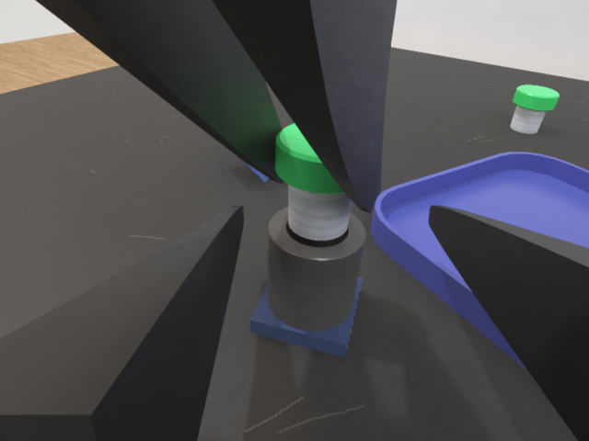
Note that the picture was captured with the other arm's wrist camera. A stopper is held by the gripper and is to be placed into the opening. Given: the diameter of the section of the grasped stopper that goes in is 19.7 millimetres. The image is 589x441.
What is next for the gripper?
It's lined up and straight, so push it straight in.
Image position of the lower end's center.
(317, 222)
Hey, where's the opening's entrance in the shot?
(317, 227)
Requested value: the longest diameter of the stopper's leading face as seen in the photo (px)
59 px
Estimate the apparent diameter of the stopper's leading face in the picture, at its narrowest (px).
34 px
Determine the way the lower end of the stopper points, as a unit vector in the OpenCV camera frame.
[-0.04, 0.82, 0.57]
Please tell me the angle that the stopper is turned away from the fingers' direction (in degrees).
38°
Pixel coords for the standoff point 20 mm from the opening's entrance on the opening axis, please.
(322, 172)
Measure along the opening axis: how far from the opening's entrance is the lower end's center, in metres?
0.002 m
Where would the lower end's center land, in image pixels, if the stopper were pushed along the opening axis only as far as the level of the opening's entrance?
(317, 227)
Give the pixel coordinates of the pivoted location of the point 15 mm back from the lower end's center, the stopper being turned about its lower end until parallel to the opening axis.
(322, 181)
